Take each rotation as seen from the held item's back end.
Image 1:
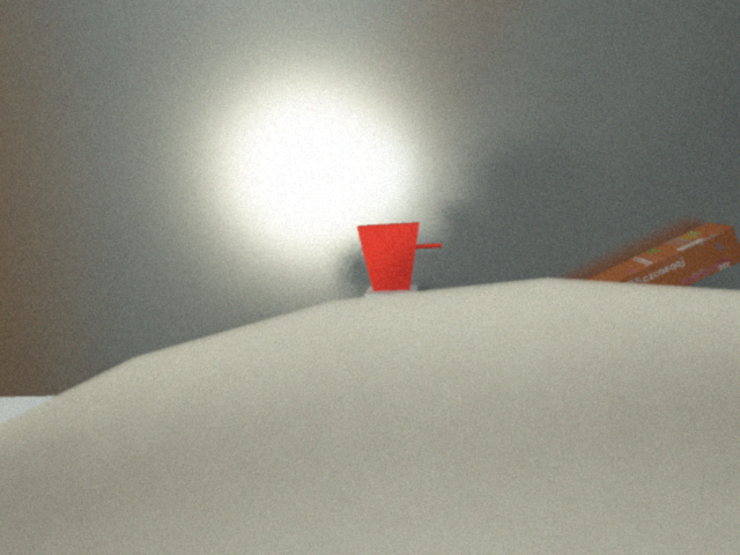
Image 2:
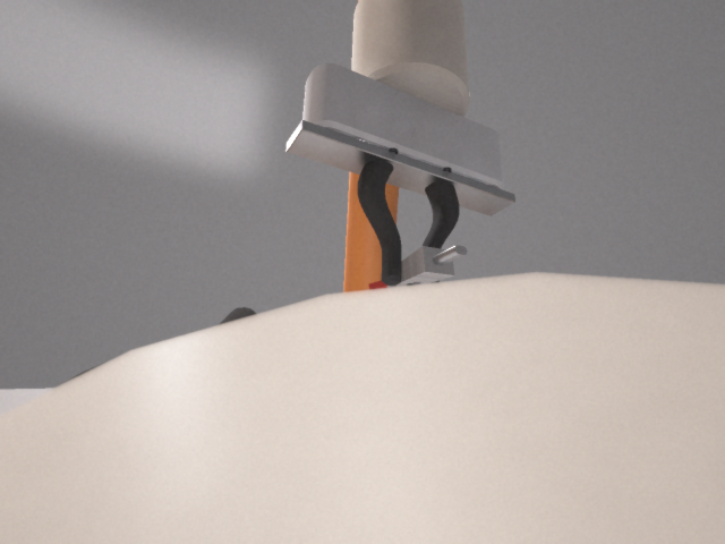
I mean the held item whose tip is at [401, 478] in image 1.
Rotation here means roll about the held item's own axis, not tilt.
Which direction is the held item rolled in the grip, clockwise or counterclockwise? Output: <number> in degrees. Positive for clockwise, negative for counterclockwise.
6

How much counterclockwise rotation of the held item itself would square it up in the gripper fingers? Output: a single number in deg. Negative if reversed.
6

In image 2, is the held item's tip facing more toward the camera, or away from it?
Toward
